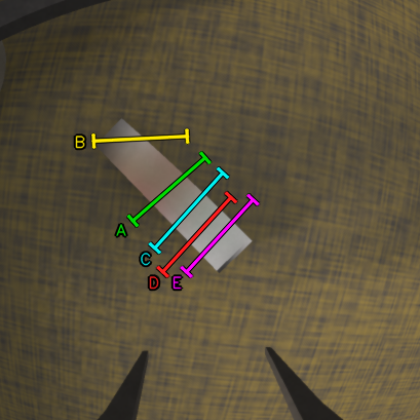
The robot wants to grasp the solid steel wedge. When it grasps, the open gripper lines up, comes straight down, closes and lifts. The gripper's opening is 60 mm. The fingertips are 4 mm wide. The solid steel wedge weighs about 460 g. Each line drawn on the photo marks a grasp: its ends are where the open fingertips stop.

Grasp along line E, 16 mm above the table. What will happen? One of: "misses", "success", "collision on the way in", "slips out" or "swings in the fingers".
success
